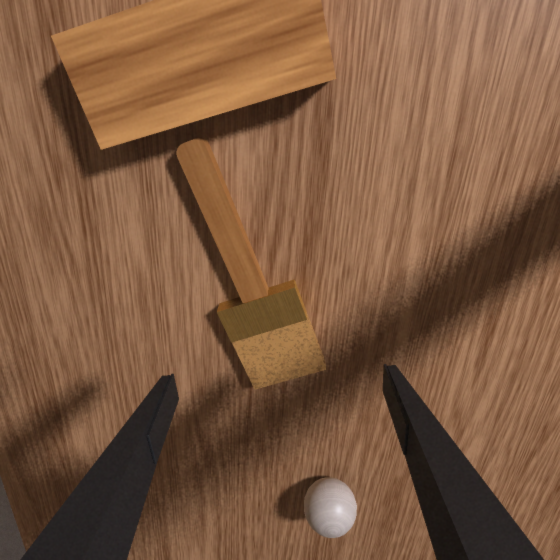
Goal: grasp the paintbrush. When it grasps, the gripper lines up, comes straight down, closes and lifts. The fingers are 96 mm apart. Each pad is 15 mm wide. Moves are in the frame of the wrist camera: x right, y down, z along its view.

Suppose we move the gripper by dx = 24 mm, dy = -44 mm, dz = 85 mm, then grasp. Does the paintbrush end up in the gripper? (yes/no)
no

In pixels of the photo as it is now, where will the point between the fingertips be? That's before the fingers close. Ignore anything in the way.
[314, 284]

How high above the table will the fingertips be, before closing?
5 mm
